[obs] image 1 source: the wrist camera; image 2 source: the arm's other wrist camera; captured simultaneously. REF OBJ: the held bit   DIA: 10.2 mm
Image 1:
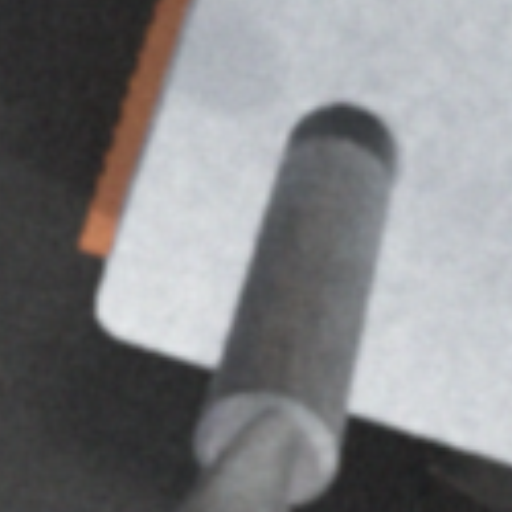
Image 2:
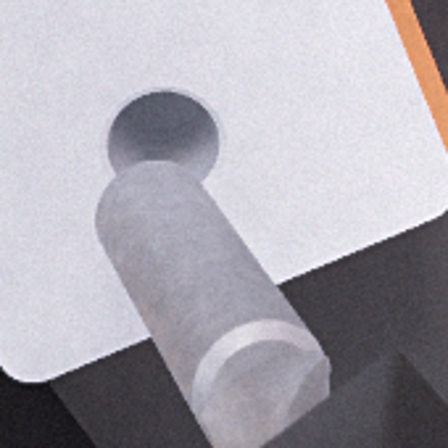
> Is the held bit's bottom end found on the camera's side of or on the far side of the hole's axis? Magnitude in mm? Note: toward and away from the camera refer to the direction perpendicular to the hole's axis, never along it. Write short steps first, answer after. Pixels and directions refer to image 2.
Image 2: leading end at (150, 211), hole at (163, 147)
Image 1: leading end at (334, 182), hole at (339, 158)
Let g be the gap along the axis, d the offset away from image 2's camera, and s the offset to the right in image 2
s ≈ -1.5 mm
In image 2 it looks 5.6 mm out along the axis: 0.32 g + 0.95 d + 0.01 s = 5.6
In image 1 it looks 2.1 mm out along the axis: 0.37 g - 0.59 d + 0.72 s = 2.1
Solving: g = 11.7 mm, d = 2.0 mm
=> 2.0 mm to the far side

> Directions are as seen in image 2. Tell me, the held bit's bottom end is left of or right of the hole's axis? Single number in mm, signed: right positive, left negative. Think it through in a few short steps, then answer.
Leading end at (150, 211), hole at (163, 147)
Gap along the axis ≈ 11.7 mm
Pushed straight in, it lands at (148, 167)
Its miss has a component of 16.4 px left
Scale that way ≈ 10.77 px/mm
Offset = 16.4 / 10.77 = 1.5 mm
=> -1.5
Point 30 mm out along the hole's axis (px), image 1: (340, 299)
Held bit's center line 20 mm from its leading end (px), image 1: (300, 313)
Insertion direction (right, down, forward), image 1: [0.09, -0.32, 0.94]
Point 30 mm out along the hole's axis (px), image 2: (171, 268)
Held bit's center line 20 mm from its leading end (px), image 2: (203, 296)
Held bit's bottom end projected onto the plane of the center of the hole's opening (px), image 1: (334, 134)
